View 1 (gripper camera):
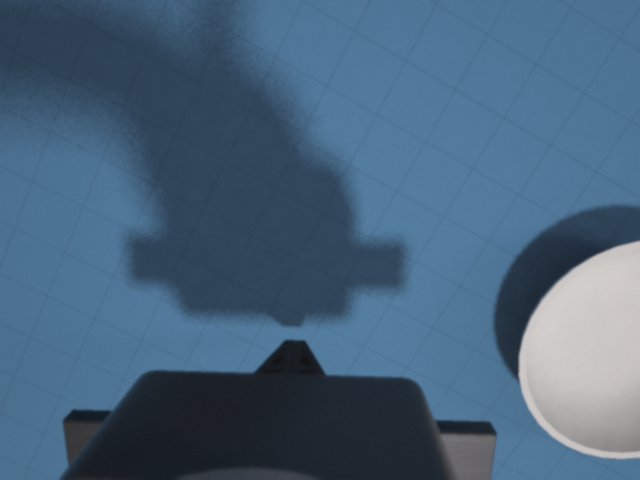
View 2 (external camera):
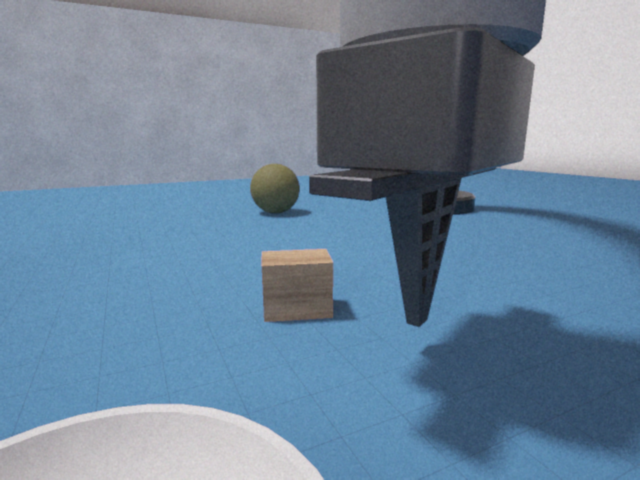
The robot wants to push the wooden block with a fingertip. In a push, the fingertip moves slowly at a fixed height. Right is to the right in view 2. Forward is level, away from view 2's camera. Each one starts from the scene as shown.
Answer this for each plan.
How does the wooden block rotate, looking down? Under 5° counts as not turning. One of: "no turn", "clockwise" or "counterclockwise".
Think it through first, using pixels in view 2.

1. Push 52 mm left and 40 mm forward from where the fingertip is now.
Center of mass: [296, 283]
Path: [417, 321] to [301, 288]
The line of the push goes through the center of mass.
The fingertip meets that side 45° from head-on, so it slides along it, and the force ends up right of the center of mass.
That turns it counterclockwise.
Answer: counterclockwise

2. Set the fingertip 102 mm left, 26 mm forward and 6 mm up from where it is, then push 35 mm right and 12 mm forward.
Center of mass: [296, 283]
Path: [200, 288] to [273, 279]
The line of the push goes through the center of mass.
That leaves almost no lever to turn it.
Answer: no turn
